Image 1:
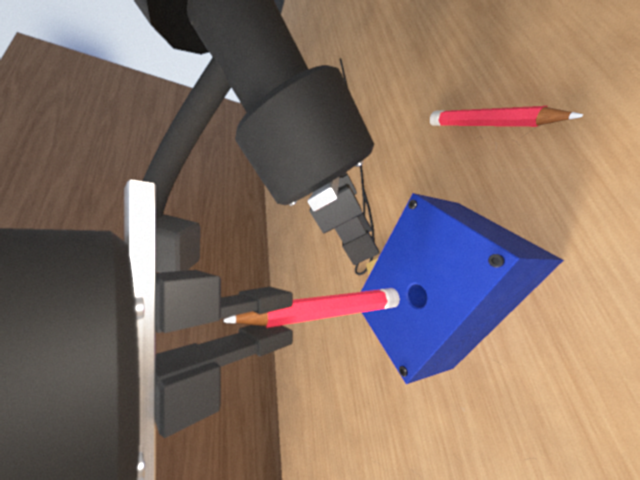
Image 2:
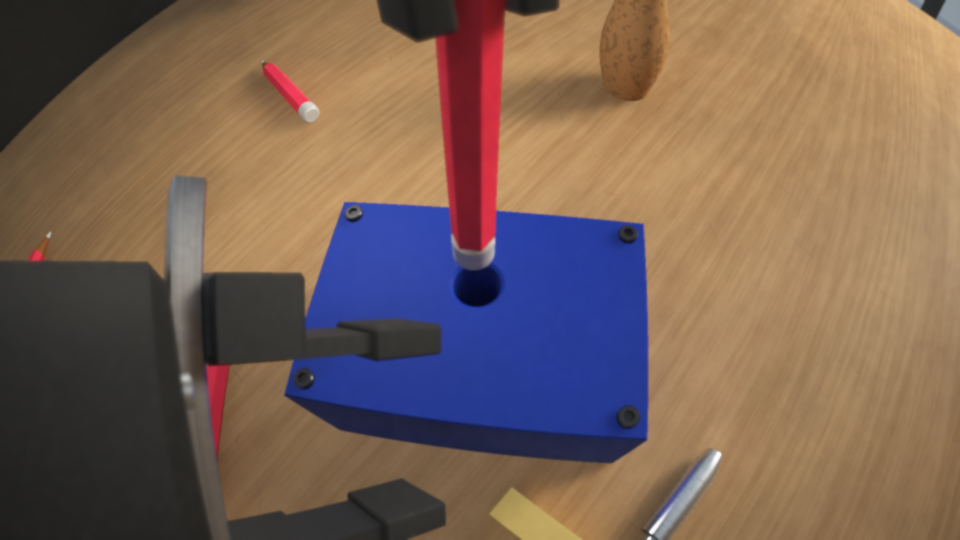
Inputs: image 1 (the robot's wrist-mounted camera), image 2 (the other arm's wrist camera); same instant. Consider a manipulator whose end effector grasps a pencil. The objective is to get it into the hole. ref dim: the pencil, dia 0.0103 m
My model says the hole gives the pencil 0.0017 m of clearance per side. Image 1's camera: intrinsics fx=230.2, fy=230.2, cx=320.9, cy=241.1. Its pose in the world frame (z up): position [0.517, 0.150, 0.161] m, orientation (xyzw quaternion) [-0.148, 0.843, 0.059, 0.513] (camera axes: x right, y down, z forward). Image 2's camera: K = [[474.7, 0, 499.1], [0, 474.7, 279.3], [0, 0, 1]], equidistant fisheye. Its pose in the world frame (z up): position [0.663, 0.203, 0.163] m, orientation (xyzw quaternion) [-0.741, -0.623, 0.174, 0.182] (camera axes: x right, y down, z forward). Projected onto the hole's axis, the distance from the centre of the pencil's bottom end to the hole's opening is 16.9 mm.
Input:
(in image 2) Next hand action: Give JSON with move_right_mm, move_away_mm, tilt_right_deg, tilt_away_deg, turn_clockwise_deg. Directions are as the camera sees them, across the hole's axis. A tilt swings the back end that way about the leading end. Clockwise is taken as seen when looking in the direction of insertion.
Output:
{"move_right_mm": -0.3, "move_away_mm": 0.9, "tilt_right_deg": -3, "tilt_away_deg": 1, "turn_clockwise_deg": 0}
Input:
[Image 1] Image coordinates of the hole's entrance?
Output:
(416, 295)
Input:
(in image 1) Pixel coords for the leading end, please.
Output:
(393, 297)
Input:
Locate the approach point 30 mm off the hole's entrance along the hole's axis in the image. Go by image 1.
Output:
(376, 299)
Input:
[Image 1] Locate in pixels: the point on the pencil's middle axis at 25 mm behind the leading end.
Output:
(356, 302)
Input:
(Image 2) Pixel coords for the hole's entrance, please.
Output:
(477, 283)
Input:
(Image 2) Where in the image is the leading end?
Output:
(473, 254)
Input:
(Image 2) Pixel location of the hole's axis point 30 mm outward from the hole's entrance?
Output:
(467, 220)
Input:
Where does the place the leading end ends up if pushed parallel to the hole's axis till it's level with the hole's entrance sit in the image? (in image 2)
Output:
(478, 286)
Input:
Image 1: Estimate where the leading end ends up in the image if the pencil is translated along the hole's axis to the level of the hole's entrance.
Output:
(414, 295)
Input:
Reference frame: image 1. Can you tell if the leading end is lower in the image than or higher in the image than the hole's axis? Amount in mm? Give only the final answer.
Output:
0.3 mm higher
